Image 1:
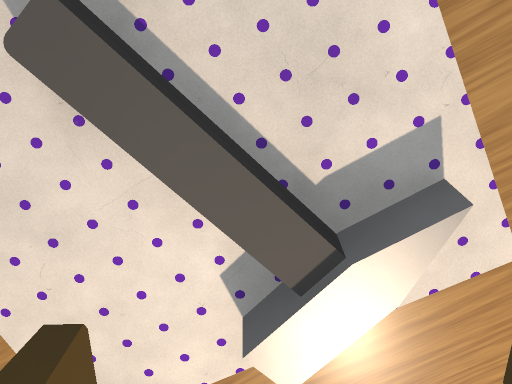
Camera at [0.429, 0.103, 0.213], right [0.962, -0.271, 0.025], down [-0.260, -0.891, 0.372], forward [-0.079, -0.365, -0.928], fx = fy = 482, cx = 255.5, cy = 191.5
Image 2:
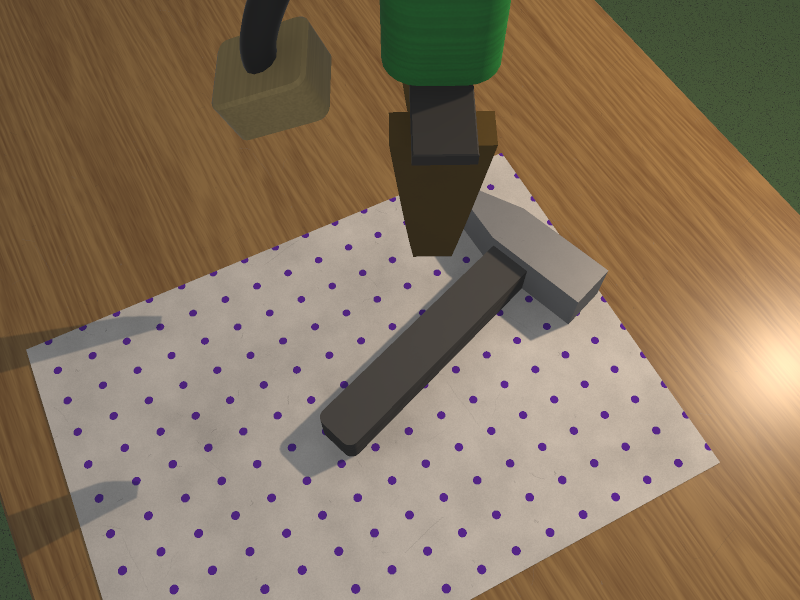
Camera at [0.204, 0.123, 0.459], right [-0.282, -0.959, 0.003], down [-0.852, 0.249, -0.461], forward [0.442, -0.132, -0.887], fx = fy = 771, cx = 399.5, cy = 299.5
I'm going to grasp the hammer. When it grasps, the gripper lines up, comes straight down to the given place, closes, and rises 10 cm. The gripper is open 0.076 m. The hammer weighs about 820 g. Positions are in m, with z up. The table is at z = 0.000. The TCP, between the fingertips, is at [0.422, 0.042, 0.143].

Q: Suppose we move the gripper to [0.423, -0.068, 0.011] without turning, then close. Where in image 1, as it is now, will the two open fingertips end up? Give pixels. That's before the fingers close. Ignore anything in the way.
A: [251, 346] and [396, 342]

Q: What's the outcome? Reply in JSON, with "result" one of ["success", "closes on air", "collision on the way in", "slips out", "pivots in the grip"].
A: {"result": "collision on the way in"}
